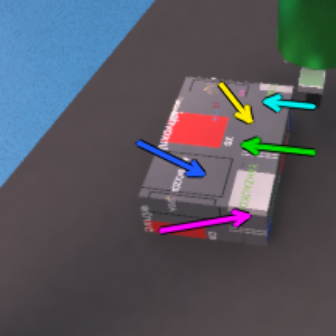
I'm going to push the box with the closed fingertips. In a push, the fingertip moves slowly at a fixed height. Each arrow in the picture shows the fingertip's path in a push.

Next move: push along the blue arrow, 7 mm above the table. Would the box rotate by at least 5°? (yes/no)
yes
